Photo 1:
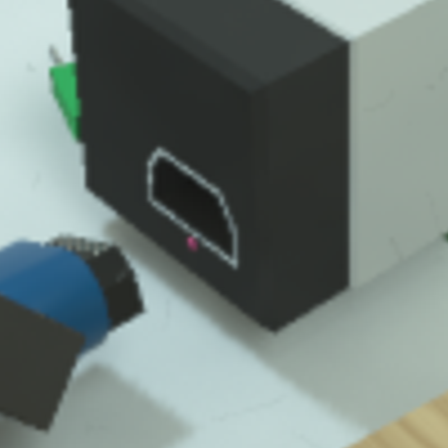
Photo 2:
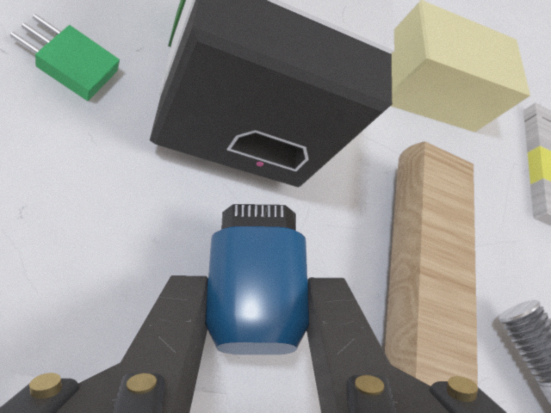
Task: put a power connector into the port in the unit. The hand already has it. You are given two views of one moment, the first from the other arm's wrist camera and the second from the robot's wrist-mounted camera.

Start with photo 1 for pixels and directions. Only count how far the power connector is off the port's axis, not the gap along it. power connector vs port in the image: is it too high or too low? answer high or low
low
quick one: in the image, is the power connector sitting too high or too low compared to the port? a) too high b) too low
b
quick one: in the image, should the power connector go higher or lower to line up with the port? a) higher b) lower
a
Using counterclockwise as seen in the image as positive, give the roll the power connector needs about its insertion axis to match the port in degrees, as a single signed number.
-22
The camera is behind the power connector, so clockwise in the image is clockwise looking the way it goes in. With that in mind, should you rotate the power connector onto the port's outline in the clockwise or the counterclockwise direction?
Rotate it in the clockwise direction.
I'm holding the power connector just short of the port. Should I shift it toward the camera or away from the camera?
I should shift it toward the camera.
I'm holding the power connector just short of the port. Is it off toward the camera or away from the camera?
It's off away from the camera.
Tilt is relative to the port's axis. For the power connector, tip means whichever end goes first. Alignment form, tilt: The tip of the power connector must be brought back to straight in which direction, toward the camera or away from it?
The tip must be brought back 6° toward the camera.
